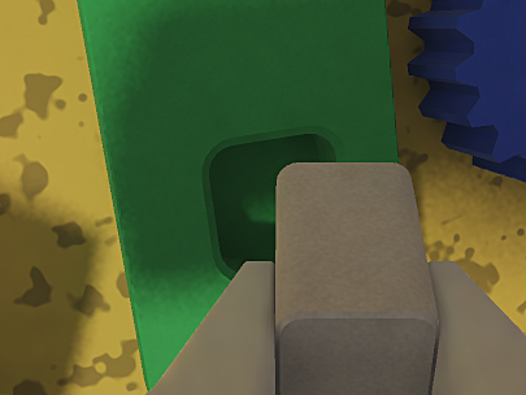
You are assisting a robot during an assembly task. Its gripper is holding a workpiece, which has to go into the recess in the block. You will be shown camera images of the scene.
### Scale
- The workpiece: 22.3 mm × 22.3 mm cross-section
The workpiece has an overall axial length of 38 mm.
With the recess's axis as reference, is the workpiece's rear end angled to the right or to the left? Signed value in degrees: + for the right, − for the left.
-13
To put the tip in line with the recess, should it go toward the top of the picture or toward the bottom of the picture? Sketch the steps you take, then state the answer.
Tip at (342, 215), recess at (280, 205)
Gap along the axis ≈ 20.7 mm
Pushed straight in, it lands at (309, 195)
Its miss has a component of 9.0 px toward the top of the picture
Scale that way ≈ 5.19 px/mm
Offset = 9.0 / 5.19 = 1.7 mm
=> down
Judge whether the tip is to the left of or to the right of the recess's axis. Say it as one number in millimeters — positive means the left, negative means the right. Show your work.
Tip at (342, 215), recess at (280, 205)
Gap along the axis ≈ 20.7 mm
Pushed straight in, it lands at (309, 195)
Its miss has a component of 28.7 px to the right
Scale that way ≈ 5.09 px/mm
Offset = 28.7 / 5.09 = 5.6 mm
=> -5.6
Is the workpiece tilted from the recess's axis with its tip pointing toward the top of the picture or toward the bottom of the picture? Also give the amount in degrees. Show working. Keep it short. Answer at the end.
Tip at (342, 215)
30 mm back along its center line: (352, 335)
If it were straight, that would be at (406, 255)
The difference has a component of 83.2 px toward the bottom of the picture
At about 6.74 px/mm, that's 83.2 / 6.74 = 12.3 mm
Its rear end leans asin(12.3 / 30) = 24° that way, so its tip points toward the top of the picture
=> up, 24°
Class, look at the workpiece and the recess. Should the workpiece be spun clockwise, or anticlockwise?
anticlockwise
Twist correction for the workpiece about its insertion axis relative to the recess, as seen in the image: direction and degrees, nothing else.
counterclockwise 4°
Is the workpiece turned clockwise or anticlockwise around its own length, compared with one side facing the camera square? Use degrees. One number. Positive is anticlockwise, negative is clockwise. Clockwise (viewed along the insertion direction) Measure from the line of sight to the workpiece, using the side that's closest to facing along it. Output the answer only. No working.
-6
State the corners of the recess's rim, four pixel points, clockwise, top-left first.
(206, 150), (335, 130), (349, 256), (225, 280)
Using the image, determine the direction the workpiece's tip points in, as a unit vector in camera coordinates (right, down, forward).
[0.00, -0.63, 0.77]
